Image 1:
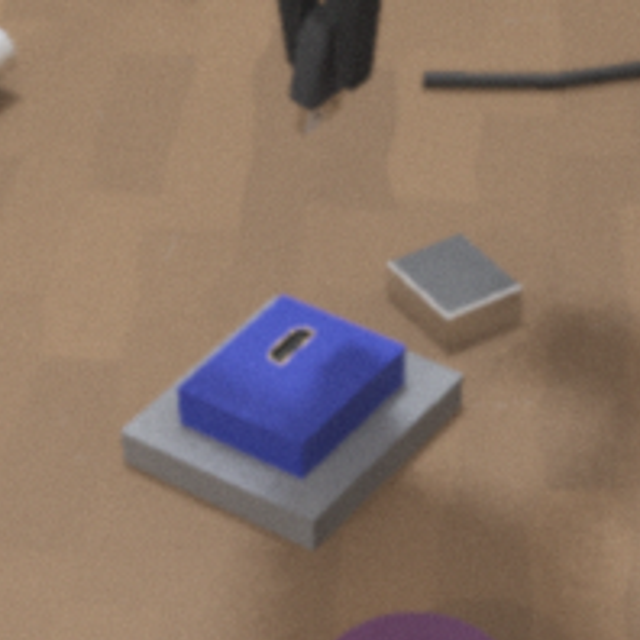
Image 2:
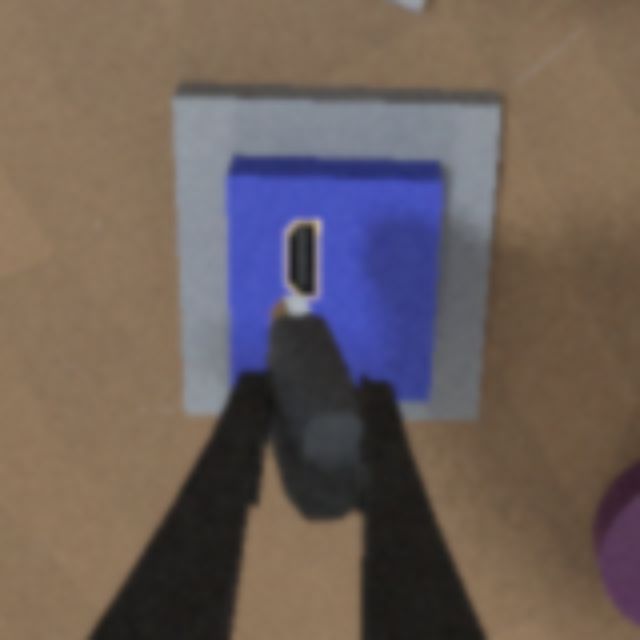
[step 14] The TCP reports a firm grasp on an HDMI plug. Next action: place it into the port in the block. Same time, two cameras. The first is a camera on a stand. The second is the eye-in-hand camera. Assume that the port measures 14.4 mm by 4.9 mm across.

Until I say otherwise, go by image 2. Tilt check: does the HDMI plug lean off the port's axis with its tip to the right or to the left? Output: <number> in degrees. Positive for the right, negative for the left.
-13
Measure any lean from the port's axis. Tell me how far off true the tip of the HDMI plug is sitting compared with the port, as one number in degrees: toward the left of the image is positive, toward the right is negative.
13°
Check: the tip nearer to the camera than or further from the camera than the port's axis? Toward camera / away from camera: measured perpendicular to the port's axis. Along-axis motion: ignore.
Nearer
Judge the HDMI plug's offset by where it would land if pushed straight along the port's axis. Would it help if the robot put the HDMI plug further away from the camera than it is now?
Yes
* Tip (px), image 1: x=315, y=118
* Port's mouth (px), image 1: x=289, y=344
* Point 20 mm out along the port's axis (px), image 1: x=287, y=279
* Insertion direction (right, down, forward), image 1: [0.04, 0.66, 0.75]
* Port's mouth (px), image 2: x=302, y=259
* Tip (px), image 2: x=283, y=340
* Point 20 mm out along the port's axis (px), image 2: x=296, y=306
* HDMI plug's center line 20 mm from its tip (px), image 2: x=310, y=415
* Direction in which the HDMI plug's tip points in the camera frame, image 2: [-0.22, -0.45, 0.86]
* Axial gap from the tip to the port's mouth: 58 mm
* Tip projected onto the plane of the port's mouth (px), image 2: x=303, y=191
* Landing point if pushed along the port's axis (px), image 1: x=320, y=317
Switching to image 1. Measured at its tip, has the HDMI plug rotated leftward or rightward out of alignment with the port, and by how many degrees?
Leftward, 10°
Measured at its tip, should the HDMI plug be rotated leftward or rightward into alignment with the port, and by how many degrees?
Rightward, 10°
